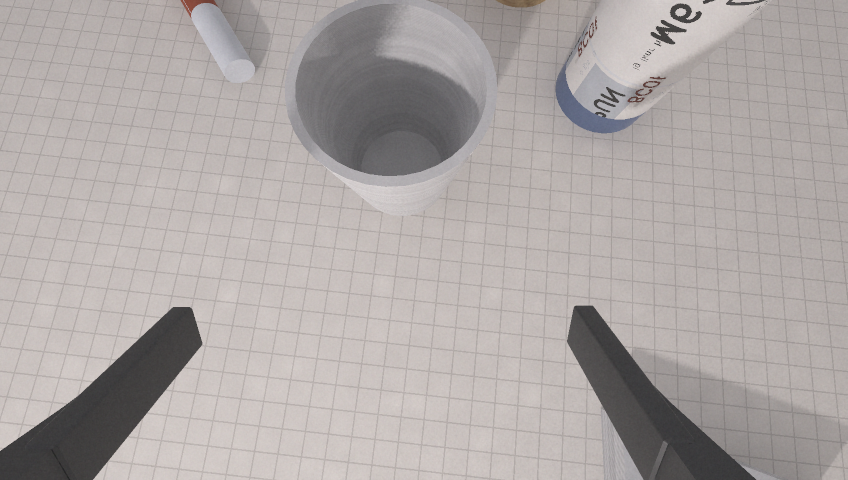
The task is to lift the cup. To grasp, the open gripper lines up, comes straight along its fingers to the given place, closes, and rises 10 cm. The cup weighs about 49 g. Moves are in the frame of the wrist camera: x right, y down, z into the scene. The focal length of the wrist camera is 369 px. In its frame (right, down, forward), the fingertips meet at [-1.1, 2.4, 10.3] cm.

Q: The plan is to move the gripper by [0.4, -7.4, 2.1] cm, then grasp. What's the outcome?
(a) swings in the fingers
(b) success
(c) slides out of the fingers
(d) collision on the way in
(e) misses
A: b

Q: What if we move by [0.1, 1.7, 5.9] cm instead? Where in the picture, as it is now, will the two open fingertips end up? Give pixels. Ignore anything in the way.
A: [282, 332] and [518, 331]
